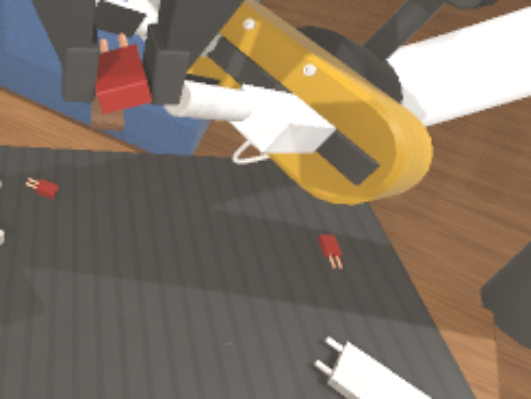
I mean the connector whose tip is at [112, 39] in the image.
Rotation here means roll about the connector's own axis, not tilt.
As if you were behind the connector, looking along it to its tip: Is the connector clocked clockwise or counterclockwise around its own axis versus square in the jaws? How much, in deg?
20 deg counterclockwise
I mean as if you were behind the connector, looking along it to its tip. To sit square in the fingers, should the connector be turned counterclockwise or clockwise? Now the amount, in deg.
20 deg clockwise
